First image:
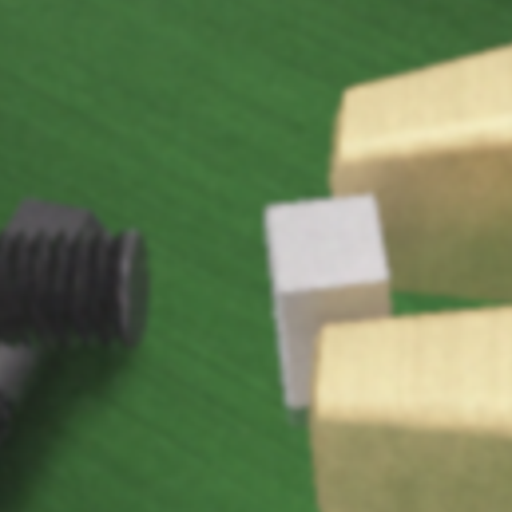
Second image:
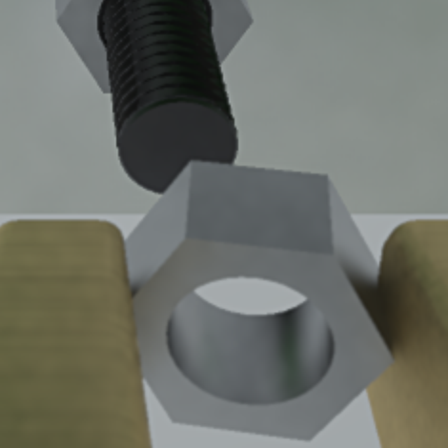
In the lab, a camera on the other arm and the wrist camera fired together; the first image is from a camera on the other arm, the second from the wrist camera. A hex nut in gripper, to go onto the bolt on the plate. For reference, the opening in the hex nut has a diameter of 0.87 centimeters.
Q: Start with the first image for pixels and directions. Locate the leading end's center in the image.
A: x=277, y=319
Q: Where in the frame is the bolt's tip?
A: x=139, y=289
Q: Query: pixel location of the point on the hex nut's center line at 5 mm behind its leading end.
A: x=356, y=310
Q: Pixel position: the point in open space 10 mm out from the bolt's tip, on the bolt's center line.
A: x=295, y=289
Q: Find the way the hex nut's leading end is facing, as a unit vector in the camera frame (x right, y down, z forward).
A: [-0.99, 0.11, -0.12]
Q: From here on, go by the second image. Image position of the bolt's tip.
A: x=178, y=149
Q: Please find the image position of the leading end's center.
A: x=250, y=255
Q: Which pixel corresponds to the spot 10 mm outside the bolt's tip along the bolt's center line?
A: x=198, y=257
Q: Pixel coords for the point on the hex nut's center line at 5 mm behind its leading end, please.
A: x=249, y=318
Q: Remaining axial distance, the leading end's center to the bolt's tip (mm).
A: 9.2 mm
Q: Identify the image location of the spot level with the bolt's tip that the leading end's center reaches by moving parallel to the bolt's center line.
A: x=227, y=157
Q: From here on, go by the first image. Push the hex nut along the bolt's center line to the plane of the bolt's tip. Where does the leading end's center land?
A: x=132, y=319
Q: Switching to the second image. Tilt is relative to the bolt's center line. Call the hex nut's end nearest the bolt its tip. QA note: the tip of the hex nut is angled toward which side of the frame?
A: Right
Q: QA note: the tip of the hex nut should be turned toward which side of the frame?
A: Left
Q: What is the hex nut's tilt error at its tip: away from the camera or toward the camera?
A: The tip is off by 2° away from the camera.
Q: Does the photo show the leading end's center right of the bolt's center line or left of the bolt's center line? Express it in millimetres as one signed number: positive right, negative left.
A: 2.9
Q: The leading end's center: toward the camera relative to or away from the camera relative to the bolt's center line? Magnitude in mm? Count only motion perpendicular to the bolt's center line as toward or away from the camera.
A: away, 1.3 mm
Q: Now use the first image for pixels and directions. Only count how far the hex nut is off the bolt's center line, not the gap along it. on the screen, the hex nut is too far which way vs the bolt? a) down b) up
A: a
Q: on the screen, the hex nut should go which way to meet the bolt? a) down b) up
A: b
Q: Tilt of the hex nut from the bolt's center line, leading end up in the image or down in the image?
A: down
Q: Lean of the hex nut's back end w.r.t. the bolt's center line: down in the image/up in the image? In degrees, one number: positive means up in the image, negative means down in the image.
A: 7
